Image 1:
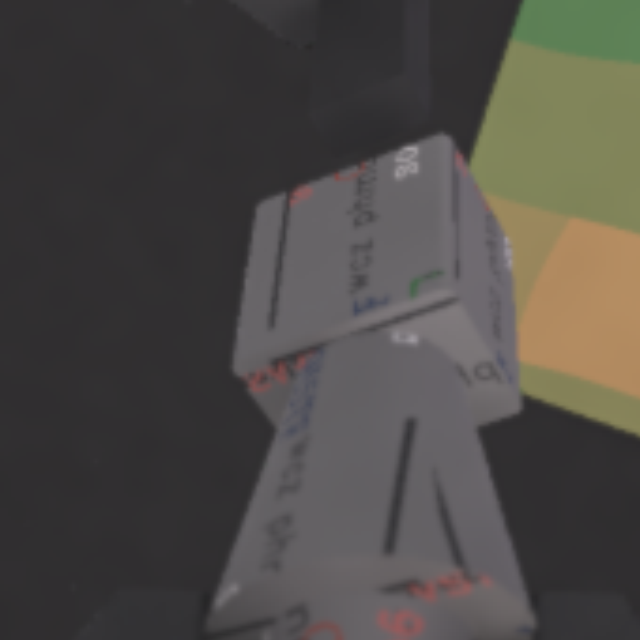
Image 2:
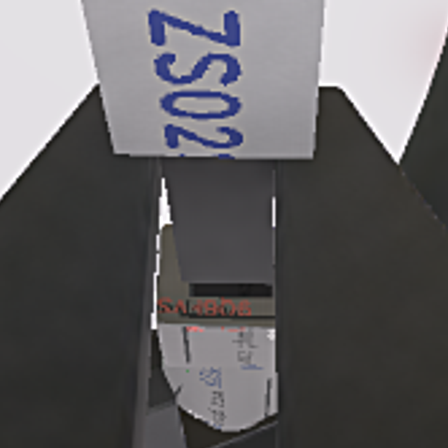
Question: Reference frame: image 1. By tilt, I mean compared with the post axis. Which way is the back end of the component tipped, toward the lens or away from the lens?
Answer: Away from the lens

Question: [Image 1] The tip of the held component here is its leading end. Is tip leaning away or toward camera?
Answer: toward

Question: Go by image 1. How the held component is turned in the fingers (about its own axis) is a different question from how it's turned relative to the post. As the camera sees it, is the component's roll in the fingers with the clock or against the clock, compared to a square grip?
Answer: against the clock

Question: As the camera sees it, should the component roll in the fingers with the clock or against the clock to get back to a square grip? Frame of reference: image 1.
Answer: with the clock

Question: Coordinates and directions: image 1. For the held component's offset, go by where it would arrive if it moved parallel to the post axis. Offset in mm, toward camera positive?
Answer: -3.7 mm

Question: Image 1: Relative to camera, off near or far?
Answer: Far

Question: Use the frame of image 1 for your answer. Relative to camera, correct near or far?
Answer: Near

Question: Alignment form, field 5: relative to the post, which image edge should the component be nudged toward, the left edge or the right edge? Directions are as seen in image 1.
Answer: Left edge

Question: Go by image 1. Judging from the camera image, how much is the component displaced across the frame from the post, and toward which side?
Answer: 2.0 mm toward the right
